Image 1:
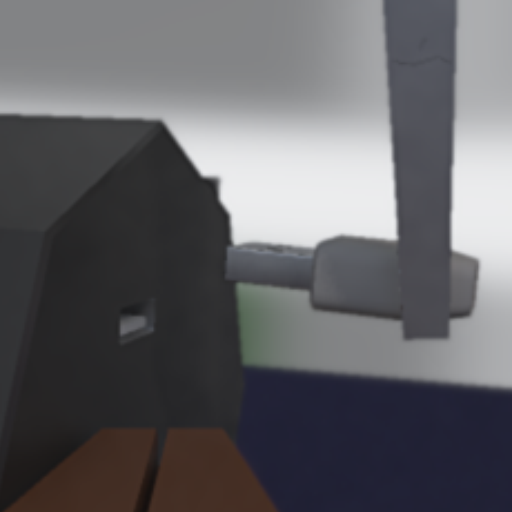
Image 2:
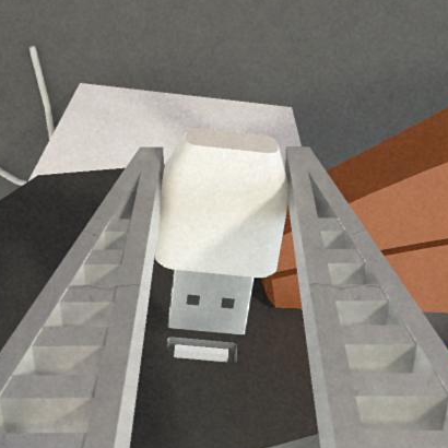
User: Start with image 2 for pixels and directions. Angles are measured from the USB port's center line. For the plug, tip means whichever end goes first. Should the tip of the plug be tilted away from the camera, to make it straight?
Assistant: Yes
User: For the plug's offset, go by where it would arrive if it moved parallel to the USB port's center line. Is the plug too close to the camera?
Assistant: Yes.
